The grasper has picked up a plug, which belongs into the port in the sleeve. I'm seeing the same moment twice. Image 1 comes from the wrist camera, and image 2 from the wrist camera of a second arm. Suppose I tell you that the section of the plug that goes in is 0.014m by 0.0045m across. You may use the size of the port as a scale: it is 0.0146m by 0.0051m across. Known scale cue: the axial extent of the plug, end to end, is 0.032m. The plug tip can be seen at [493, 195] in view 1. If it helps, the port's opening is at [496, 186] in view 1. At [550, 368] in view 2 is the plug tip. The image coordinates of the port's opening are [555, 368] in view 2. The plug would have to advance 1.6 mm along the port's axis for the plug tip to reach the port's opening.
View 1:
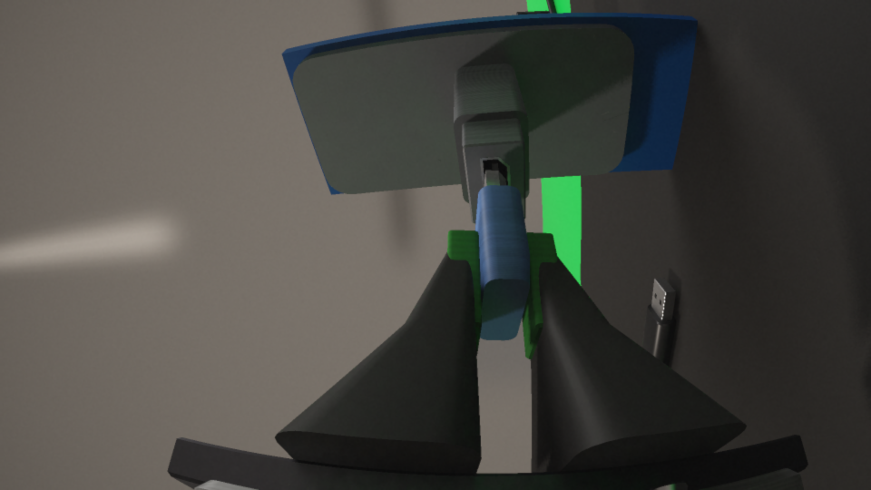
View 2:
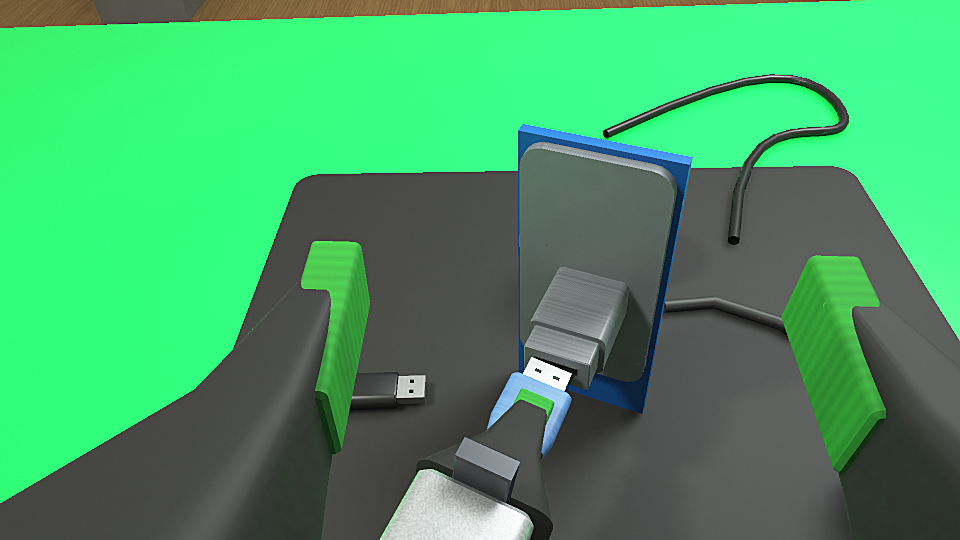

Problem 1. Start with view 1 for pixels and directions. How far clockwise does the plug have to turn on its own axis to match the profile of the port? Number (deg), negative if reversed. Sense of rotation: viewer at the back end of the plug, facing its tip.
-8
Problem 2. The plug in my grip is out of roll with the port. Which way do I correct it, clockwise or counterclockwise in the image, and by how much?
Counterclockwise, by 8°.
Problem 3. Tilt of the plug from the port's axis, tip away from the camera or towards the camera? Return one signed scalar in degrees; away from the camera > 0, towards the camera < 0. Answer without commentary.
0
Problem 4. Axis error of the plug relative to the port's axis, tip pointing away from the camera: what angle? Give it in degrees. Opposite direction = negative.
0
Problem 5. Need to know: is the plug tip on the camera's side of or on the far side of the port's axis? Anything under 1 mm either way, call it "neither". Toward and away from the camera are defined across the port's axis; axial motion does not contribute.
Far side
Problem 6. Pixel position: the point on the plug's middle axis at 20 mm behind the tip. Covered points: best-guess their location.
[498, 262]
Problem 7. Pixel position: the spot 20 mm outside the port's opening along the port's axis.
[502, 251]
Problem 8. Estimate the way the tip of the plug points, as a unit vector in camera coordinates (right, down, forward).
[0.04, -0.71, 0.70]
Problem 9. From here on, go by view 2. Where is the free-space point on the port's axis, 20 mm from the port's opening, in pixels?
[533, 414]
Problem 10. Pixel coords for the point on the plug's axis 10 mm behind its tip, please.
[539, 391]
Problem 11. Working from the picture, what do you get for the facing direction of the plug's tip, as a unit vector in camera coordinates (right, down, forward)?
[0.41, -0.63, 0.66]
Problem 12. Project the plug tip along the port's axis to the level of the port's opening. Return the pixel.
[552, 365]
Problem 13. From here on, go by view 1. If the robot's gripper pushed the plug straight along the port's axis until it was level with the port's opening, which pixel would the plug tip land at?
[492, 190]
